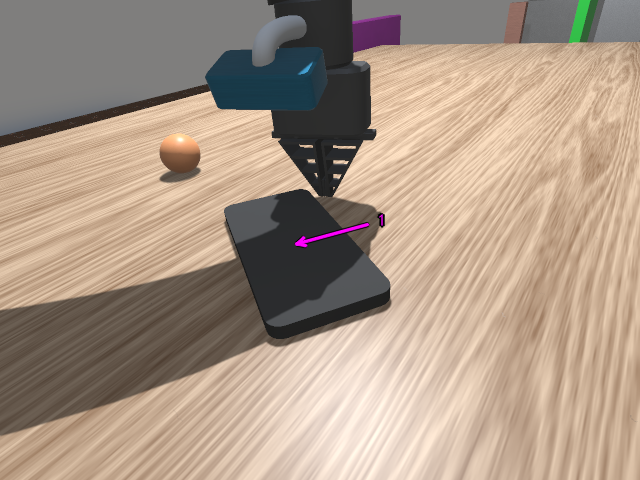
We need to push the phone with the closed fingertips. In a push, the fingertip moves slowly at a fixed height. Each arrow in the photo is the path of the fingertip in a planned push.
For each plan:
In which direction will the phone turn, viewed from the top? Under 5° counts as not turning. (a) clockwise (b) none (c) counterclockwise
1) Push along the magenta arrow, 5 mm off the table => b
